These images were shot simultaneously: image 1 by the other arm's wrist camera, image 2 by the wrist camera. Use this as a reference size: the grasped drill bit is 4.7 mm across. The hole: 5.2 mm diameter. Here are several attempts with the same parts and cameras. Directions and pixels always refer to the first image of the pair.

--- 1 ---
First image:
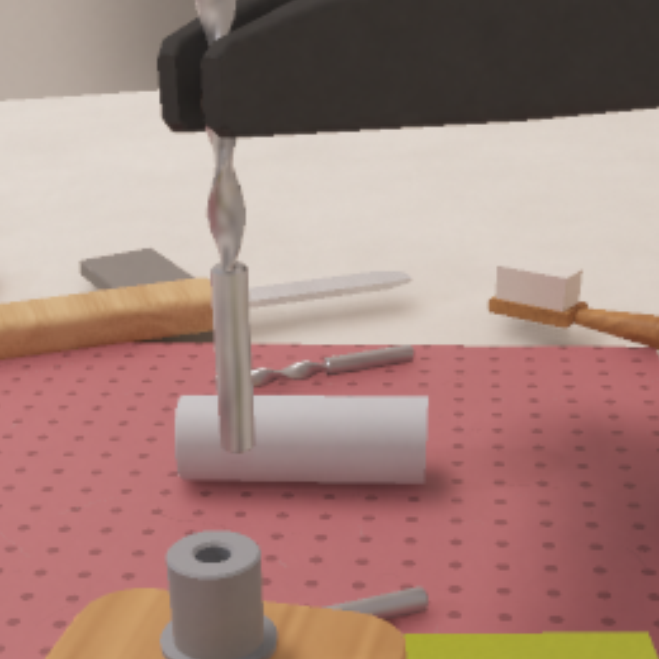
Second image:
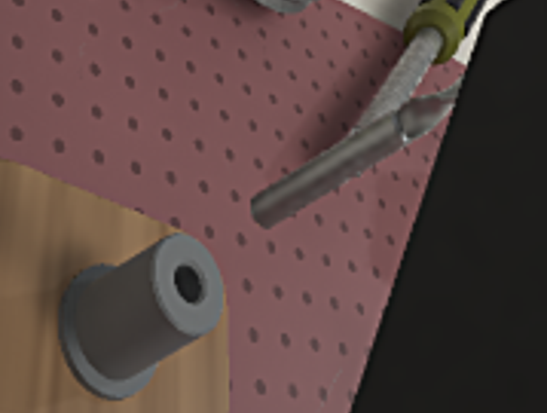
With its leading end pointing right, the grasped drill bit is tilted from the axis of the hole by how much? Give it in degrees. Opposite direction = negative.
0
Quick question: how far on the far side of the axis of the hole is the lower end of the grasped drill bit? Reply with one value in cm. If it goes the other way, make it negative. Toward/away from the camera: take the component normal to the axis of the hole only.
-0.17
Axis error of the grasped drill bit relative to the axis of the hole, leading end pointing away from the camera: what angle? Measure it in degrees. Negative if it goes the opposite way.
0
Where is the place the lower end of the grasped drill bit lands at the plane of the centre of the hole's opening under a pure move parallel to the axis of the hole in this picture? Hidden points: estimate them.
[243, 556]

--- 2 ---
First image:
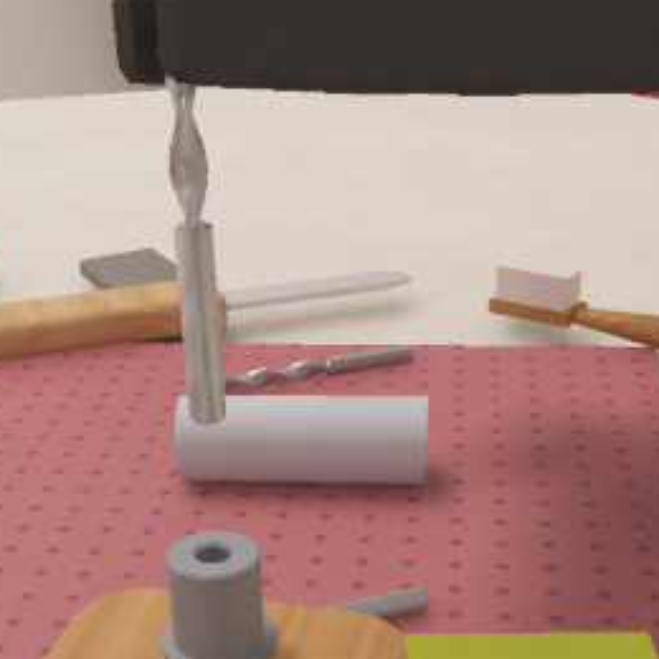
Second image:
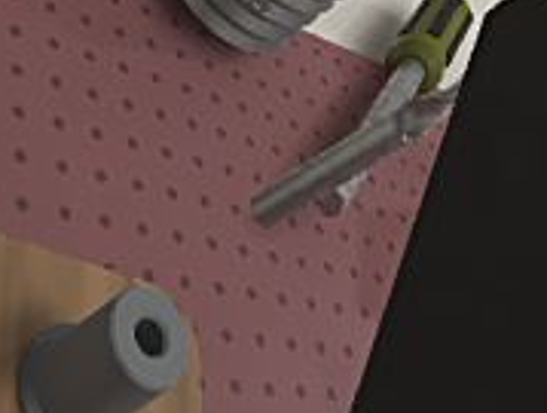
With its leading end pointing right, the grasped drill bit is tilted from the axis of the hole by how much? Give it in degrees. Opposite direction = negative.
1
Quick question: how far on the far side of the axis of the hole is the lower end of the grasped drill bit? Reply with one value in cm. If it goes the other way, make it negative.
-0.46
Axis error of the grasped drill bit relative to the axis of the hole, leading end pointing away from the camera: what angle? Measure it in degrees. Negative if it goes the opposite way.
-4
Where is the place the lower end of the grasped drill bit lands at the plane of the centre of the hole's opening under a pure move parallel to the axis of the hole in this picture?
[217, 568]

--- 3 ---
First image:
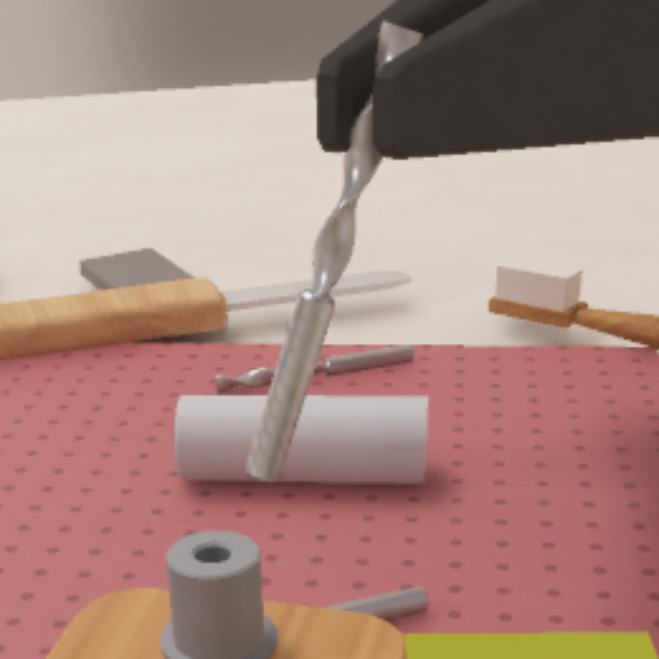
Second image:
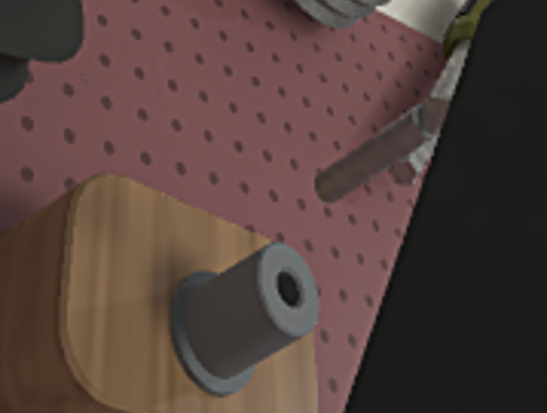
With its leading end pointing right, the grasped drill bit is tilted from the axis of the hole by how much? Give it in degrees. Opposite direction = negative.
-19
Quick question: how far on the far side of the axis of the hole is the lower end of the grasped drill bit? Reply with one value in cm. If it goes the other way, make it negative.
-0.75
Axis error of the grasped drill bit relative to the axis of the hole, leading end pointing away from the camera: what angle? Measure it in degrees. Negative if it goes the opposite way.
-4
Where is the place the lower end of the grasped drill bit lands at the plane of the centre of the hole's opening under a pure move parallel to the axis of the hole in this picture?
[265, 576]

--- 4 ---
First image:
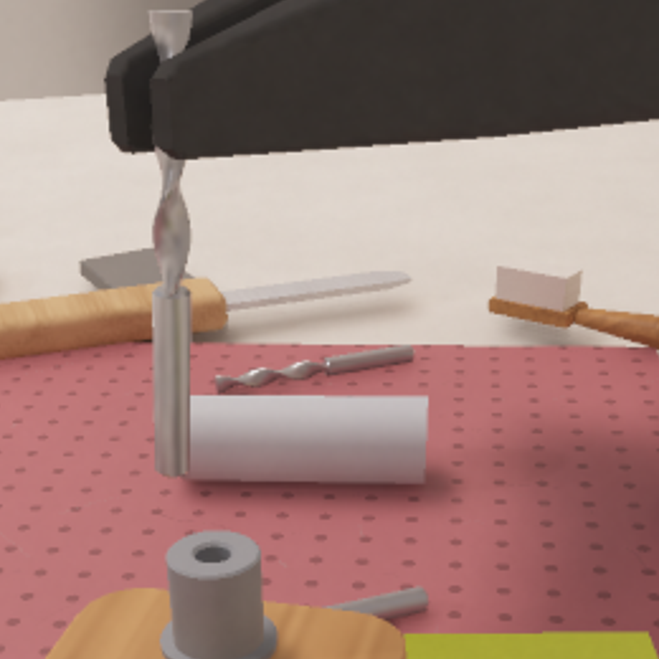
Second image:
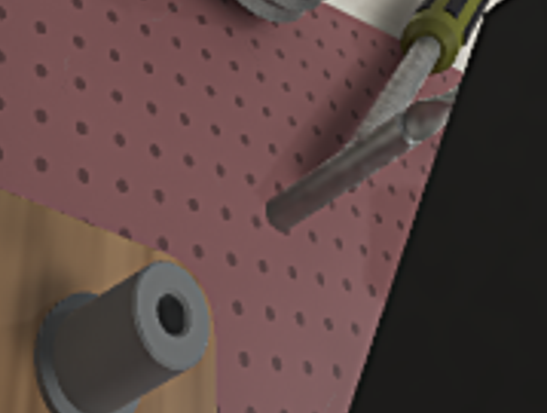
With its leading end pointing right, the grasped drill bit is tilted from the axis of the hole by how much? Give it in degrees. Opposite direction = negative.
-4
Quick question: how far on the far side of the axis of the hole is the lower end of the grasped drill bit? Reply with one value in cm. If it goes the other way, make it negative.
-0.52
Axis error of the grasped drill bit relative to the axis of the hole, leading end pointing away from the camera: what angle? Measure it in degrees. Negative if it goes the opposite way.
1
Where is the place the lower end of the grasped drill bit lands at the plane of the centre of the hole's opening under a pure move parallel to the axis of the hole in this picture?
[180, 572]
